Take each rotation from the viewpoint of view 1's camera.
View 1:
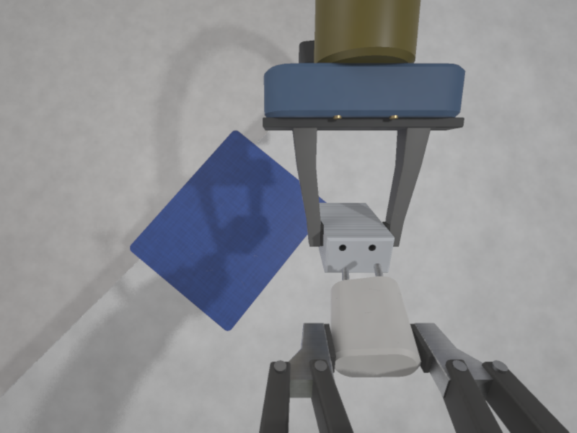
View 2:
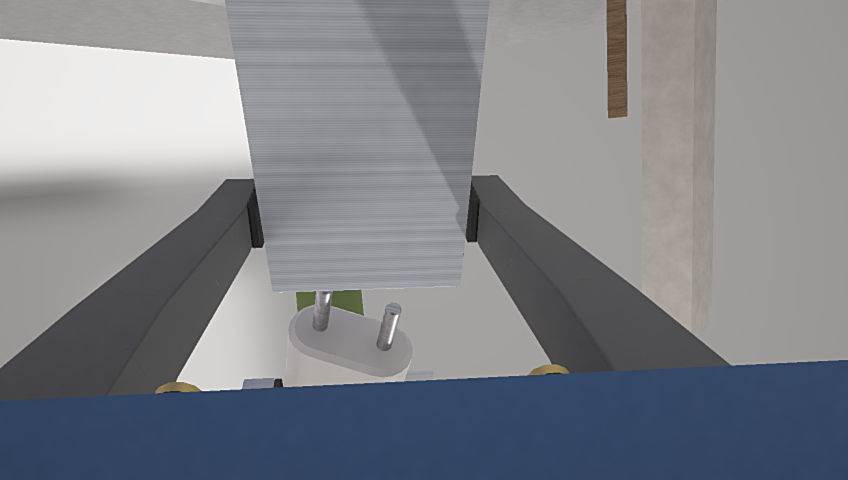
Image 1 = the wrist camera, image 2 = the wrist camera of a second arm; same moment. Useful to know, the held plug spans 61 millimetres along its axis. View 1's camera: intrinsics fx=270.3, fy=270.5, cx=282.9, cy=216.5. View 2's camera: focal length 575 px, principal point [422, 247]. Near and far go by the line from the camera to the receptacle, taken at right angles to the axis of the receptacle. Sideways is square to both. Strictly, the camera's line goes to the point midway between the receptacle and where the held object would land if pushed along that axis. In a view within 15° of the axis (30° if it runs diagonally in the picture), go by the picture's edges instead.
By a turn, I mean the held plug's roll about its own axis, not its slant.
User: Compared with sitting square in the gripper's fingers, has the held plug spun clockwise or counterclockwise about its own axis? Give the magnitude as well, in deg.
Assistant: counterclockwise, 17°
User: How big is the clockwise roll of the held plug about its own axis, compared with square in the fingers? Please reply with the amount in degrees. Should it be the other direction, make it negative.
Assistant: -17
